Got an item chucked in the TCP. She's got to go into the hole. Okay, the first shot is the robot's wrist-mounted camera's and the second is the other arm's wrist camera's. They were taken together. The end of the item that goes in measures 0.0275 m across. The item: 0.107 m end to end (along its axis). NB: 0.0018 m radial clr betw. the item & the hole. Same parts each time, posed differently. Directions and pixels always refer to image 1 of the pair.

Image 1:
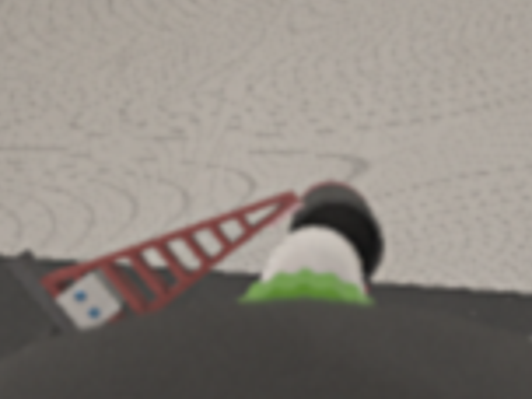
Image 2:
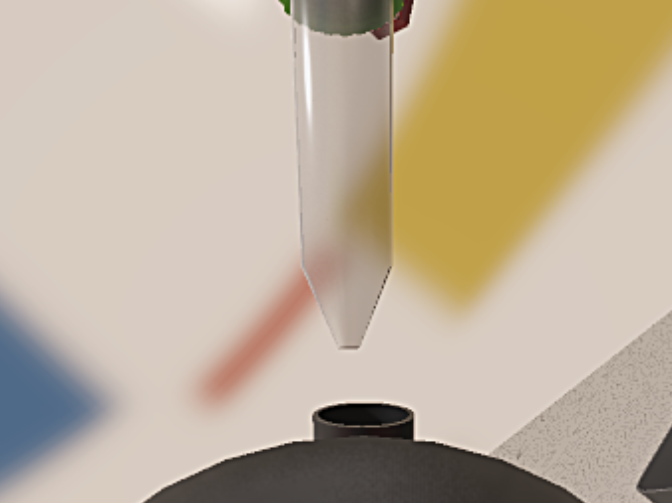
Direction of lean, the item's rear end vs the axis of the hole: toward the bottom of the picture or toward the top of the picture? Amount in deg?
0 degrees

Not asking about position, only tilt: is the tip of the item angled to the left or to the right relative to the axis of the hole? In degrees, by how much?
1 degree right

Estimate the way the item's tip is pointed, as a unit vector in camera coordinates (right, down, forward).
[0.03, -0.17, 0.98]

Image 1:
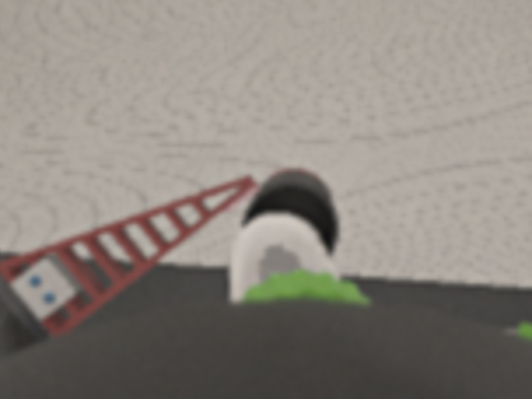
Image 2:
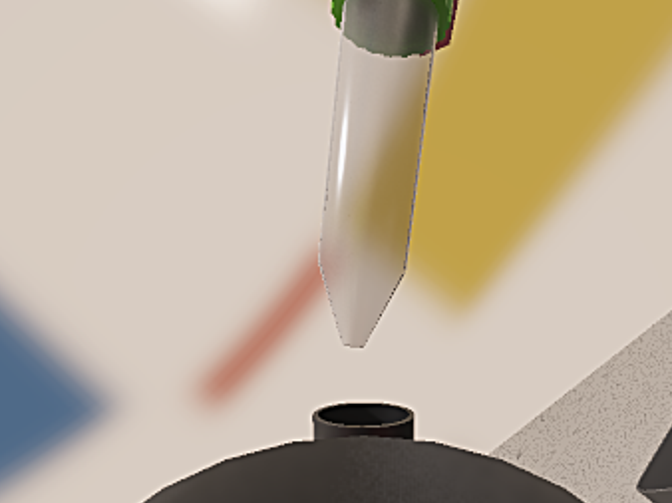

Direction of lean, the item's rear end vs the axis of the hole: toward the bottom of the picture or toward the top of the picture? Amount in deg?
4 degrees down

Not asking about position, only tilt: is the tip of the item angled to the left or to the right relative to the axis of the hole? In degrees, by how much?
6 degrees left

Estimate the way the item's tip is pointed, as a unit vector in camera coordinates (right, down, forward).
[-0.11, -0.23, 0.97]

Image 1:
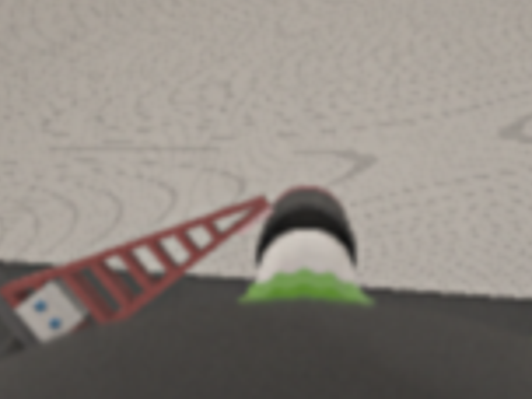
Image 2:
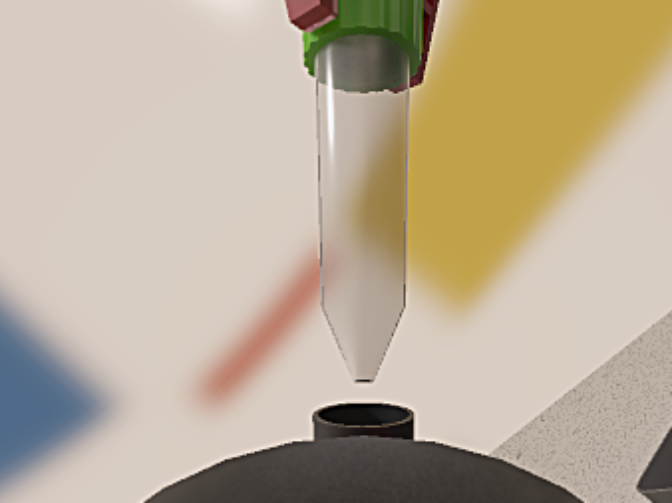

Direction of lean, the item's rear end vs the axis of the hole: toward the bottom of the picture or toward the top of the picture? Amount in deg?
0 degrees

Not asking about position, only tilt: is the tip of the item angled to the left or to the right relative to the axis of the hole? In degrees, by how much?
0 degrees

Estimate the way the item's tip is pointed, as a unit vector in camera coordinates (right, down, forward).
[0.00, -0.16, 0.99]

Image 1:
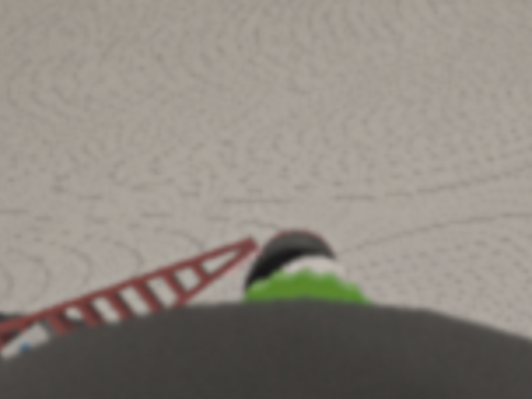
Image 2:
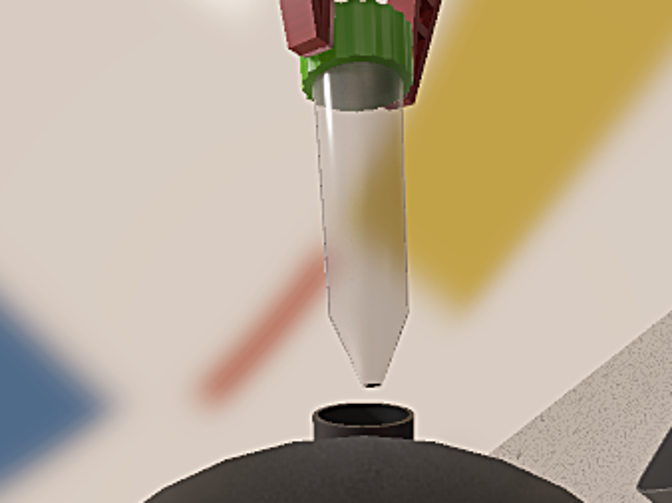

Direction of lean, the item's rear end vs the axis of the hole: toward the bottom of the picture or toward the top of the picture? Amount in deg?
2 degrees up

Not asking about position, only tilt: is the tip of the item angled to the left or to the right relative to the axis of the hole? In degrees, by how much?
2 degrees right

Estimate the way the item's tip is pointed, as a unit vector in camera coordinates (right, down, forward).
[0.03, -0.05, 1.00]
